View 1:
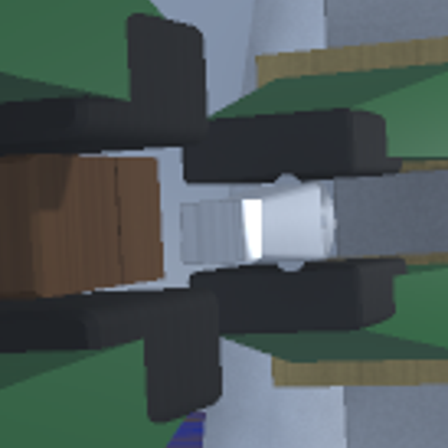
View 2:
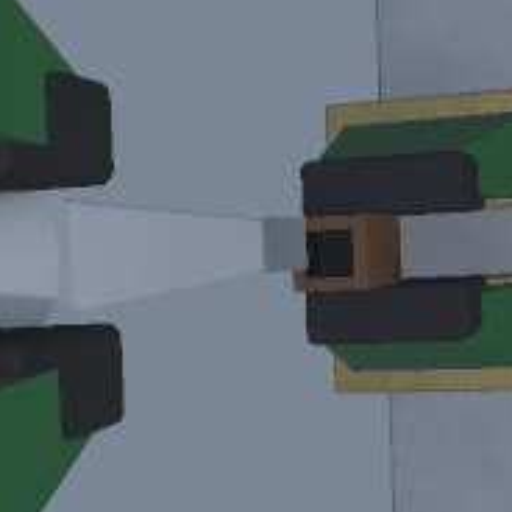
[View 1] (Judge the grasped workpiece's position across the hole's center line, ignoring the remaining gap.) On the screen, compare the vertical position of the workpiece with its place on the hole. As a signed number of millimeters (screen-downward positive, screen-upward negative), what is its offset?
+1 mm
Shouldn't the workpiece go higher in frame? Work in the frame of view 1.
Yes
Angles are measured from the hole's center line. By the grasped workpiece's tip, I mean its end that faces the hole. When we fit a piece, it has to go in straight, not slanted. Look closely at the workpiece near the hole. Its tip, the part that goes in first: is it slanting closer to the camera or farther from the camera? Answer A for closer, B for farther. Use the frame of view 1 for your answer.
A
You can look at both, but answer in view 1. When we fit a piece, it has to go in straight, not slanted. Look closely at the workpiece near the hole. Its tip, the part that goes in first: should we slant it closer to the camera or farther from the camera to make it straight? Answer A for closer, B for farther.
B
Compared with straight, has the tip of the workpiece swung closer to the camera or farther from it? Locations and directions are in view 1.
closer
